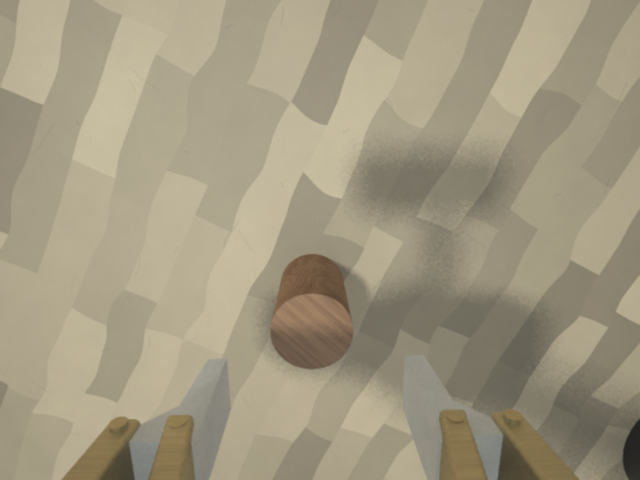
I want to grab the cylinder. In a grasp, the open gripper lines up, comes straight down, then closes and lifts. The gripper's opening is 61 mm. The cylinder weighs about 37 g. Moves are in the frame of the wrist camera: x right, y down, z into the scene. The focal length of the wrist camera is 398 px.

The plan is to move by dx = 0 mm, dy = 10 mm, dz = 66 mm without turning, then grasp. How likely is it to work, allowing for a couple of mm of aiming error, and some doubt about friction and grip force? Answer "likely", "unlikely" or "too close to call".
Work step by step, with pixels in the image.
Open fingertips: (258, 357) and (376, 355)
Their height above the table: 35 mm
Way in: clear.
The fingers overlap it by 24 mm from their tips.
They meet a corner or a slope.
That's too steep for friction to hold.
Answer: unlikely

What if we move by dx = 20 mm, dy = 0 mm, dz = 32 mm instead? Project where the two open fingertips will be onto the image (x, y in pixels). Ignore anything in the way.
(292, 357) and (434, 354)

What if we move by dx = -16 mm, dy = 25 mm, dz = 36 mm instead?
(212, 412) and (351, 410)
